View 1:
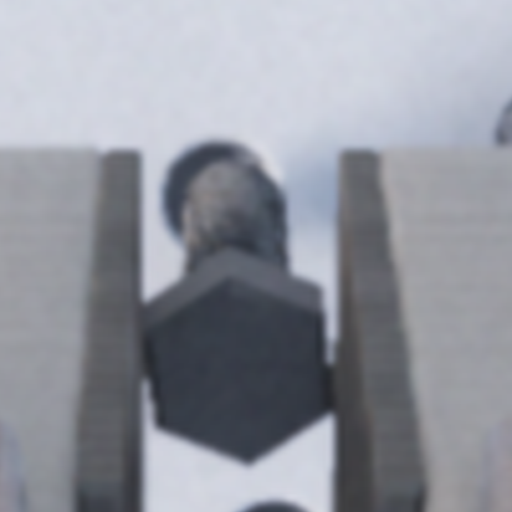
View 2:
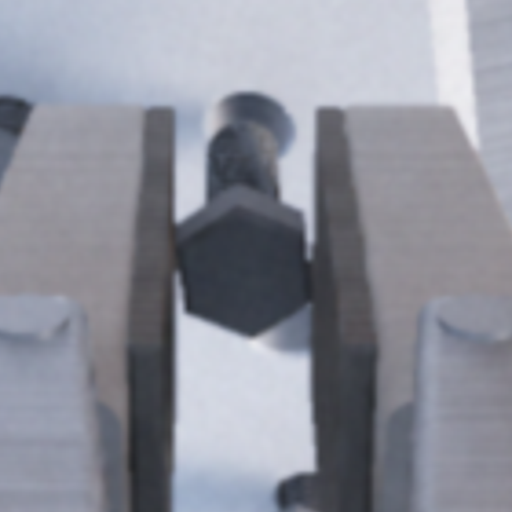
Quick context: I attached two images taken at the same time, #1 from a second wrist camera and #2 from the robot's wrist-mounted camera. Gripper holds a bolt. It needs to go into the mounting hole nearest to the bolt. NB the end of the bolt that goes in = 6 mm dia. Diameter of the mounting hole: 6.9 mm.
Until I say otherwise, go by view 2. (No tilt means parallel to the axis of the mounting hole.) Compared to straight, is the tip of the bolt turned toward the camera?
No

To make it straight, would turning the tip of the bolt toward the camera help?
Yes

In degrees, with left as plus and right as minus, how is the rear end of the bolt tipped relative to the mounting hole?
-6°

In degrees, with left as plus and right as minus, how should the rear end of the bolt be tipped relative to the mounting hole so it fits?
+6°

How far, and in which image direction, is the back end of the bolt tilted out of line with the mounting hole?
6° to the right
